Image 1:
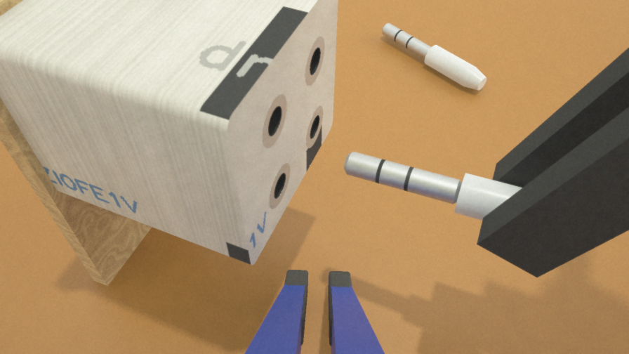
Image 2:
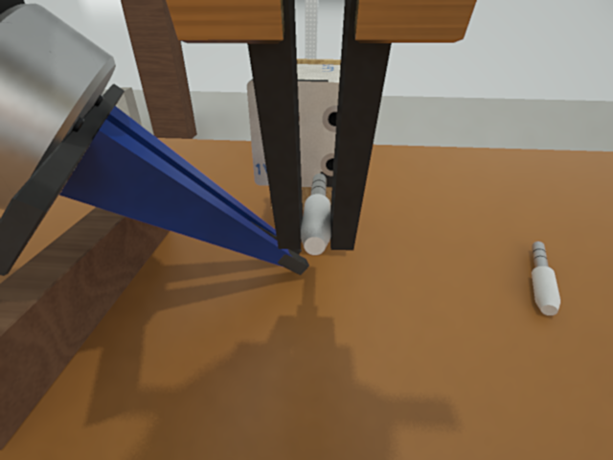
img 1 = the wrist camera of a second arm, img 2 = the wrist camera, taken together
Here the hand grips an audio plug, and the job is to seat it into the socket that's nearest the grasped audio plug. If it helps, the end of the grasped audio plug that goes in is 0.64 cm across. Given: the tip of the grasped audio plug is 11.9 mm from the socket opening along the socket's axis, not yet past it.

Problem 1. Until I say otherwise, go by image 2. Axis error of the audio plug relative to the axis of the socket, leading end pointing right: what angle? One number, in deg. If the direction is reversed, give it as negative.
1
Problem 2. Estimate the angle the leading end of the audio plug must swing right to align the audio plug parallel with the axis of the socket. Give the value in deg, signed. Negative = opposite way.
-1
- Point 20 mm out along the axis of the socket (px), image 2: (333, 181)
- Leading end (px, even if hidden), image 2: (319, 179)
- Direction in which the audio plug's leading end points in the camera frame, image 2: [0.06, -0.49, 0.87]
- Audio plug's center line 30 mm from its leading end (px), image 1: (460, 192)
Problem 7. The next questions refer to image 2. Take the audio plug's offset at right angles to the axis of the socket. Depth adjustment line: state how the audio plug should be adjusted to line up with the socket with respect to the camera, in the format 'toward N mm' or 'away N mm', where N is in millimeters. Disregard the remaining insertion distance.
toward 2.3 mm
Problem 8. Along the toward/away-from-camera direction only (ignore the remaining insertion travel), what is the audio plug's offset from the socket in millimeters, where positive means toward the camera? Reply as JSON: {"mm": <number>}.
{"mm": -2.3}
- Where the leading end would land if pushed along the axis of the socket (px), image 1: (305, 149)
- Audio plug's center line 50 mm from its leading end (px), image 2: (315, 231)
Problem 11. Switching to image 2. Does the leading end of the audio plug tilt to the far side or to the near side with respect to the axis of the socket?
Far side
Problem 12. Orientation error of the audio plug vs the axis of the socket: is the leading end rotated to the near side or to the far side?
Far side
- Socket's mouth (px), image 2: (332, 164)
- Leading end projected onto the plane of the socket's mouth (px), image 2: (319, 169)
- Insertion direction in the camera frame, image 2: [0.05, -0.55, 0.83]
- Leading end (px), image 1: (347, 162)
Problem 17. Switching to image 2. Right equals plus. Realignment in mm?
6.4 mm
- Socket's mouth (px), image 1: (314, 127)
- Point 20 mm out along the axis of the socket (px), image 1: (384, 148)
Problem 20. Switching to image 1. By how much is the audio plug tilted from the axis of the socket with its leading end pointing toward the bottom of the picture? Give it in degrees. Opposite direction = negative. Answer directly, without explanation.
2
